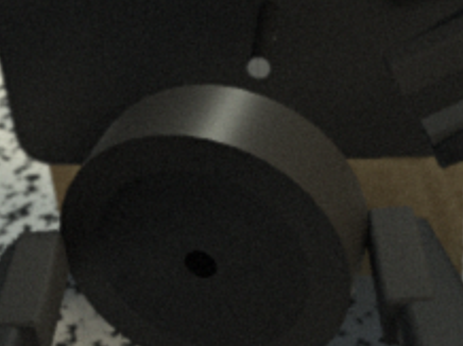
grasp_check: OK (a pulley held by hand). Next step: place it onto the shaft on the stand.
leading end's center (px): (229, 206)
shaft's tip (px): (258, 68)
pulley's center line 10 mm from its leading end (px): (208, 248)
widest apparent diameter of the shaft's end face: 22 px
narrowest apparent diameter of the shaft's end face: 20 px
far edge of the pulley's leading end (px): (212, 308)
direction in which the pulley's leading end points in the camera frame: [0.28, -0.53, 0.80]

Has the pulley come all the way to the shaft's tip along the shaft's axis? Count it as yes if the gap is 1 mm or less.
no
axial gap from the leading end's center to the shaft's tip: 50.7 mm
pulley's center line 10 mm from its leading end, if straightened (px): (221, 247)
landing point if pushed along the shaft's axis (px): (257, 53)

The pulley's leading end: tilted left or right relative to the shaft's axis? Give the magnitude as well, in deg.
10 degrees right

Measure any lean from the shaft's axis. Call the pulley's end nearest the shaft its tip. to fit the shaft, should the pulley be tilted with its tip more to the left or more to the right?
left

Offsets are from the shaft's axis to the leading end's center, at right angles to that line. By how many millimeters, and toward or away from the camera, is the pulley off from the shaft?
2.9 mm toward the camera.

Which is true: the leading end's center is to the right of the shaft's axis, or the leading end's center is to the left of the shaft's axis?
left
